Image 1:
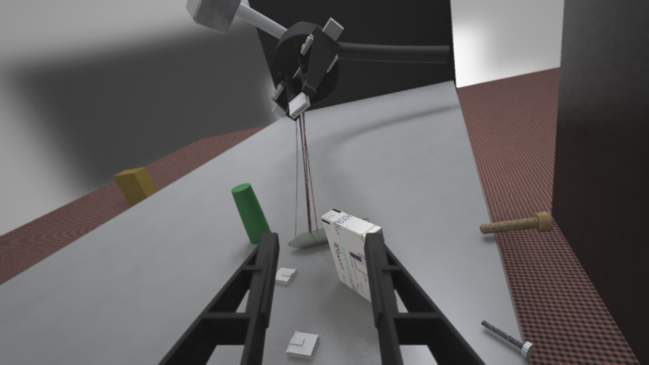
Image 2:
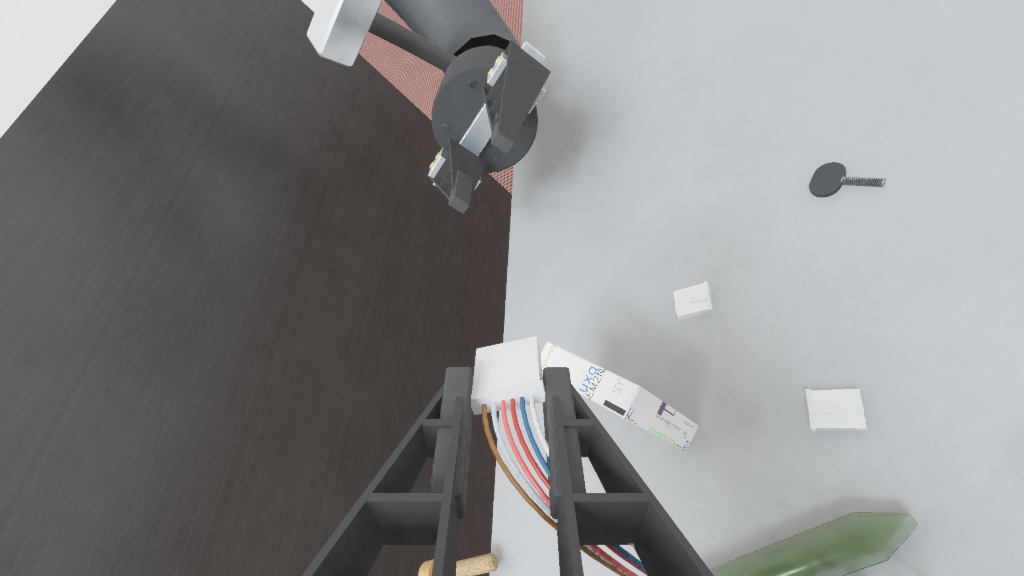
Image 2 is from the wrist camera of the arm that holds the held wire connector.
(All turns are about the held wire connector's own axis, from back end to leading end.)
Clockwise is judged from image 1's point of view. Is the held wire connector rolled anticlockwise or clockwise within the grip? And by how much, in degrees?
15 deg clockwise
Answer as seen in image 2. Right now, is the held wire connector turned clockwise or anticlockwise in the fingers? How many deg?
15 deg anticlockwise
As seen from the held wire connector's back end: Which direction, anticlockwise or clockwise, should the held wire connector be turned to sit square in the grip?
clockwise
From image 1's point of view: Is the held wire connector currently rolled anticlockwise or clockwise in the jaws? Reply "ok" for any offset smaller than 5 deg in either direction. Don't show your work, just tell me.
clockwise
